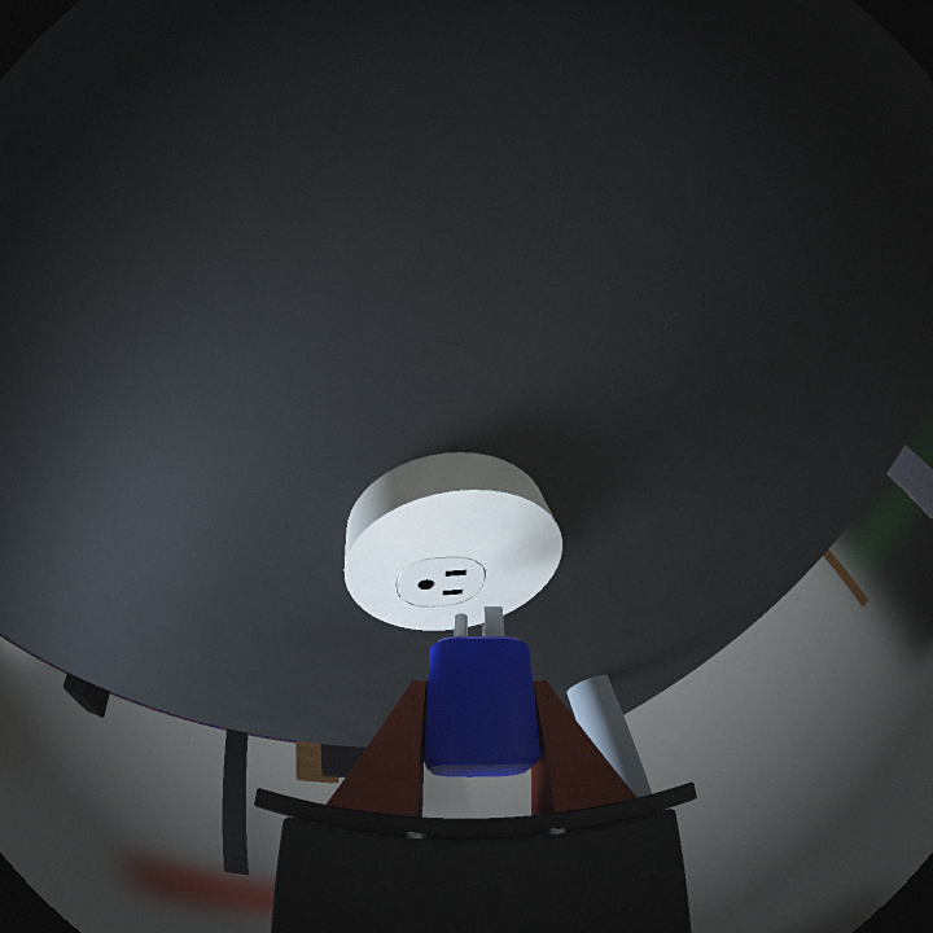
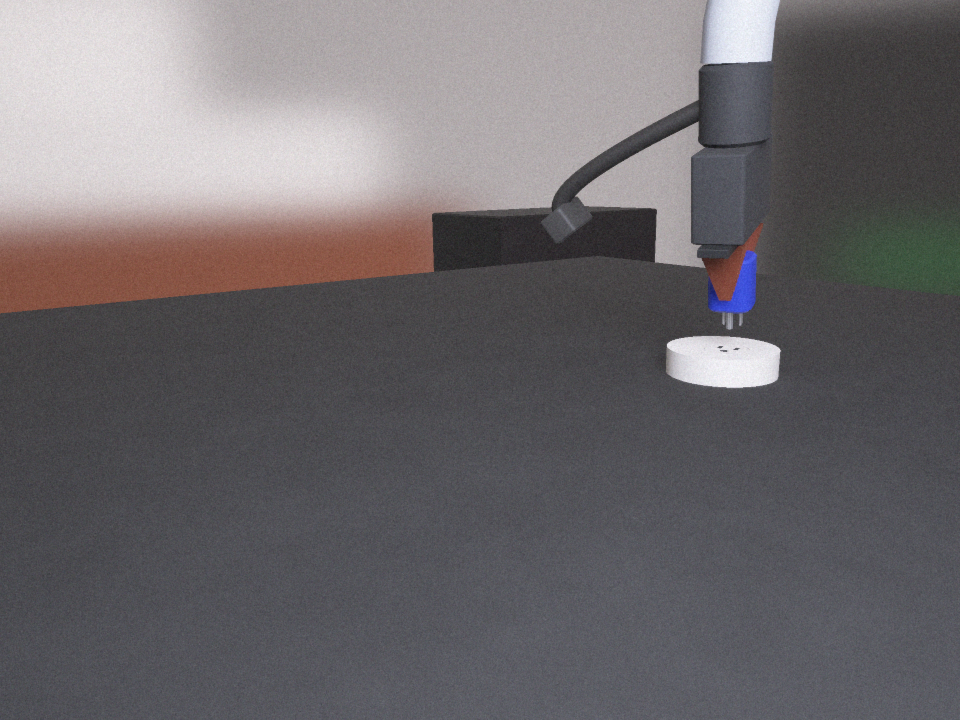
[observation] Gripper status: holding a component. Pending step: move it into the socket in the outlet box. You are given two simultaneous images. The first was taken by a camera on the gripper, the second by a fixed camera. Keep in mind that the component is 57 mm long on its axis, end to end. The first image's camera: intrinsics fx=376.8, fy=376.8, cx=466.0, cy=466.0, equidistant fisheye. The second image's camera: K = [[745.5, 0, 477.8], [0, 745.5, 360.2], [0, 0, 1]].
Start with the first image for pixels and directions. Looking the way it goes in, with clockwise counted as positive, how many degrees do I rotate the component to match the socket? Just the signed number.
+4
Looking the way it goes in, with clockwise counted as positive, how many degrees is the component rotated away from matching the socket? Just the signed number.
-4
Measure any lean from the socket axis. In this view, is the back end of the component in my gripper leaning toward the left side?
Yes
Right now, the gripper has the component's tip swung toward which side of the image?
Right
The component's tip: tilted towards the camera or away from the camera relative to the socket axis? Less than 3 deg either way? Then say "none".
none
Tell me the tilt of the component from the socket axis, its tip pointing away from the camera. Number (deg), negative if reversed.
2
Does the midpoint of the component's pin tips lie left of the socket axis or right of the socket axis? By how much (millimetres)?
right, 11 mm
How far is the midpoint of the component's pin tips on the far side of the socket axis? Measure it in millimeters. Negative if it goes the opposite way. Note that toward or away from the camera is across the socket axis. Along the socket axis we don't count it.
2
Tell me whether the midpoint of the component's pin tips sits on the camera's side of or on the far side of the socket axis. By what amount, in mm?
far side, 2 mm
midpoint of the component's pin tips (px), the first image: (477, 616)
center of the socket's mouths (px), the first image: (441, 583)
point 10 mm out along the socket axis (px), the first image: (445, 605)
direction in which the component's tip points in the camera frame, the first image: [0.00, -0.58, 0.81]
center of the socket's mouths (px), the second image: (726, 349)
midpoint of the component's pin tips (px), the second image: (731, 326)
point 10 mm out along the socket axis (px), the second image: (727, 336)
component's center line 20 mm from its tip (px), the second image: (731, 301)
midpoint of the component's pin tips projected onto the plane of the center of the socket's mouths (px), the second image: (729, 346)
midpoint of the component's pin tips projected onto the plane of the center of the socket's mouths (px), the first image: (468, 581)
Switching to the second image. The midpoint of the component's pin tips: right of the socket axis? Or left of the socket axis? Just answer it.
right
